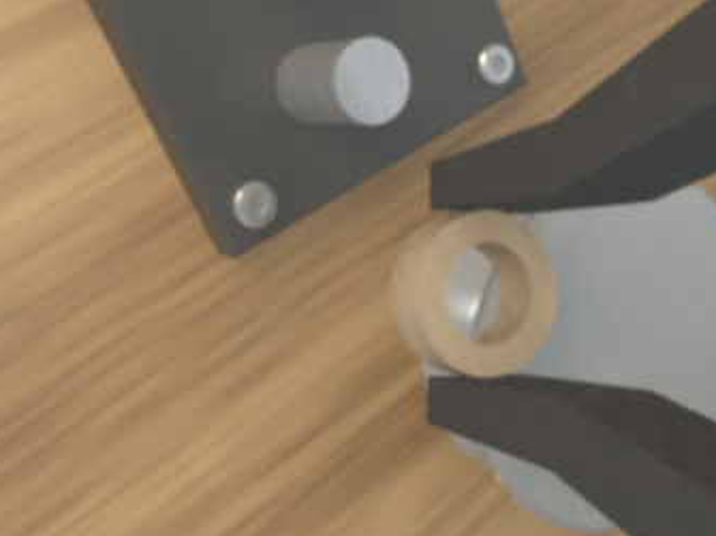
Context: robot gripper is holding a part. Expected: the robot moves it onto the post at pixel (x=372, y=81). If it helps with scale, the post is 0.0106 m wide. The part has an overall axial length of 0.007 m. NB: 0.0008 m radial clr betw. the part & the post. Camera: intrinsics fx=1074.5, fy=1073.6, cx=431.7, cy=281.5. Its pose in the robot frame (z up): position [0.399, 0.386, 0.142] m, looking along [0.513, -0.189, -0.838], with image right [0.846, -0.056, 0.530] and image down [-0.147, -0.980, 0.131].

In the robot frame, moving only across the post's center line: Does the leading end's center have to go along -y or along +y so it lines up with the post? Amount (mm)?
26.4 mm +y
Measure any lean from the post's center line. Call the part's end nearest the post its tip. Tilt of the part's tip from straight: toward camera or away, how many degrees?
Away, 3°
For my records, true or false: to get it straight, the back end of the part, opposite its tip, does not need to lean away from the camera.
False
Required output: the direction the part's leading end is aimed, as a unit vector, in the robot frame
[0.02, -0.14, -0.99]
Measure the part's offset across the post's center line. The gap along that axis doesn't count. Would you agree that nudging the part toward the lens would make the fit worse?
No
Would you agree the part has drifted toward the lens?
No
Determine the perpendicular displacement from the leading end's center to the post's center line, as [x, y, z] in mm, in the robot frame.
[-5.8, 26.4, 0.0]
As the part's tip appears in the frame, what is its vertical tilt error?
Tip tilted down
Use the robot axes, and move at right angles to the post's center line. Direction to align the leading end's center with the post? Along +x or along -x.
-x
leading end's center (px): (459, 293)
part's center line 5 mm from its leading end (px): (481, 293)
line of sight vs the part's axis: 31°
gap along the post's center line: 8.3 mm
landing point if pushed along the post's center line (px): (424, 284)
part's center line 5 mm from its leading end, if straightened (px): (482, 299)
